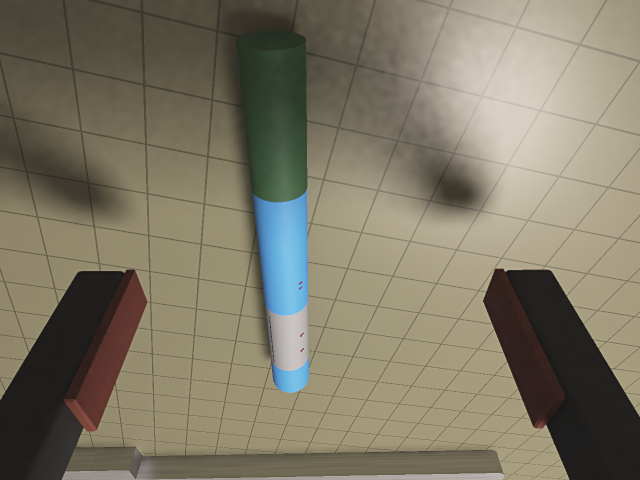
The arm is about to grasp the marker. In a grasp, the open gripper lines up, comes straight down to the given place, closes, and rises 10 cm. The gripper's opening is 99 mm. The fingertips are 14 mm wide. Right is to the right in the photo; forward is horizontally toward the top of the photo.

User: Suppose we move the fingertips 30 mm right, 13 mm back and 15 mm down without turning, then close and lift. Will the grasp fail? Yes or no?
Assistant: Yes

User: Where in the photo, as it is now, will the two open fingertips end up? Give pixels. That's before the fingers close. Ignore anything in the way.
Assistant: (257, 277) and (553, 276)
